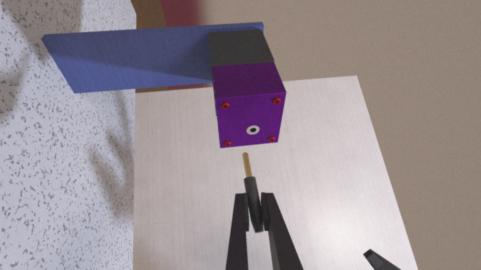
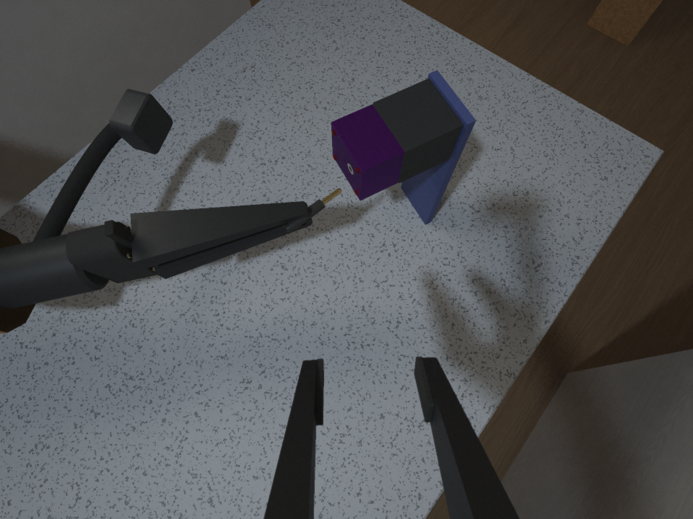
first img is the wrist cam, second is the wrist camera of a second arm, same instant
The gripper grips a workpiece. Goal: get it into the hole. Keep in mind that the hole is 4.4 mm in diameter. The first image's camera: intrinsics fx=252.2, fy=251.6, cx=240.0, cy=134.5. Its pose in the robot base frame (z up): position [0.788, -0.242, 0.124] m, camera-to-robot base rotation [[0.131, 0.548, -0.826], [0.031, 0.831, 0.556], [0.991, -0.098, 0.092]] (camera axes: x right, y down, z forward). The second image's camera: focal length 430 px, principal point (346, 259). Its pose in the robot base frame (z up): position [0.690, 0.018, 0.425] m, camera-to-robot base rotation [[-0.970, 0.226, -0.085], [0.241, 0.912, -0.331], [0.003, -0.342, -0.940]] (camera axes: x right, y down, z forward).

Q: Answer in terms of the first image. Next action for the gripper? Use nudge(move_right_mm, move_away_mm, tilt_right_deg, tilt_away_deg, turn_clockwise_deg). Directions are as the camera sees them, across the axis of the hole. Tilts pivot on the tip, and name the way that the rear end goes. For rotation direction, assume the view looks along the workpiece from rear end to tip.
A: nudge(8.6, -6.9, 1, -13, 0)
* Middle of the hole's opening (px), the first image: (253, 130)
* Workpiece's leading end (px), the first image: (244, 153)
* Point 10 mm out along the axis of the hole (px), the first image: (255, 141)
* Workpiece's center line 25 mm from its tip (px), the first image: (251, 189)
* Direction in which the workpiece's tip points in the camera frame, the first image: [-0.16, -0.86, 0.48]
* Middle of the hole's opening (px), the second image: (350, 168)
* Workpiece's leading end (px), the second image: (340, 189)
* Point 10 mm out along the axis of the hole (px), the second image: (338, 174)
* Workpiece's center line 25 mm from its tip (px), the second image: (314, 209)
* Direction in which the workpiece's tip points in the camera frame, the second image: [0.76, -0.60, 0.25]
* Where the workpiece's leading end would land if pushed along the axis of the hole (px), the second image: (355, 182)
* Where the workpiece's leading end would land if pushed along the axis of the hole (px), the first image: (242, 139)

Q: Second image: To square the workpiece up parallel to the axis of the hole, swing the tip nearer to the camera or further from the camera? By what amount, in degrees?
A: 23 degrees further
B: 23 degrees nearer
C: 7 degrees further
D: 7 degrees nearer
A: D

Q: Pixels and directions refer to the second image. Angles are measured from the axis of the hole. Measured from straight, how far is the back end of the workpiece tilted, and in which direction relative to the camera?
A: 7°, toward the camera
